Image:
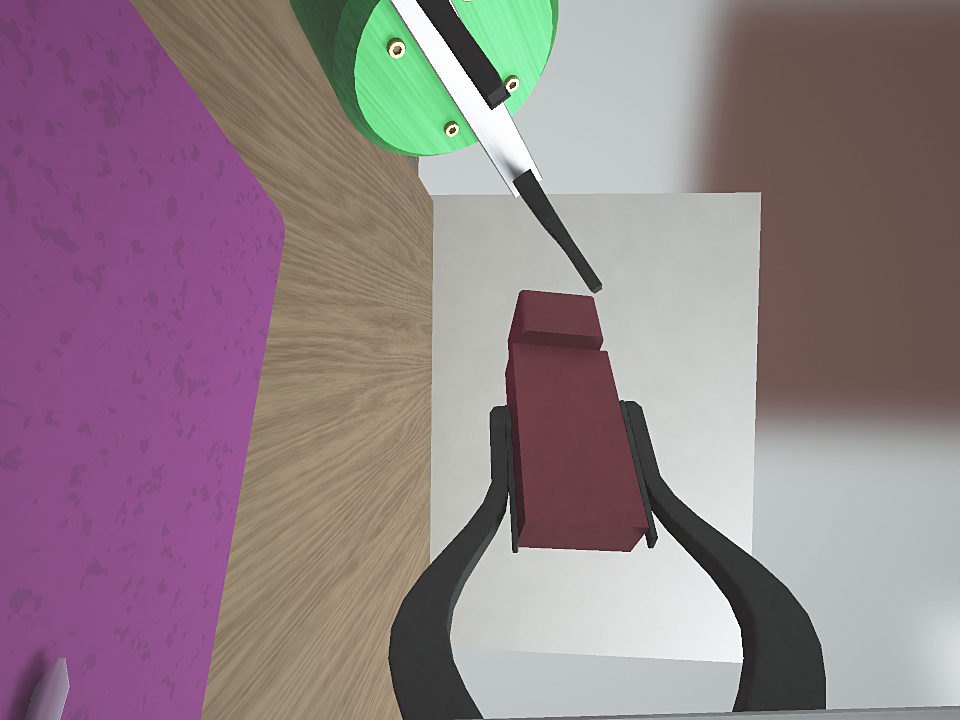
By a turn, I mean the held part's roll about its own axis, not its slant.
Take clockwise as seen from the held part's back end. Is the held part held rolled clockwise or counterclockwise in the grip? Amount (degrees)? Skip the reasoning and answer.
clockwise, 10 degrees
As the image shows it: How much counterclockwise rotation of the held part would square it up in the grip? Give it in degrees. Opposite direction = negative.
10
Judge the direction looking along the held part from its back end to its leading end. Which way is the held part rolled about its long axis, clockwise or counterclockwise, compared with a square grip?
clockwise
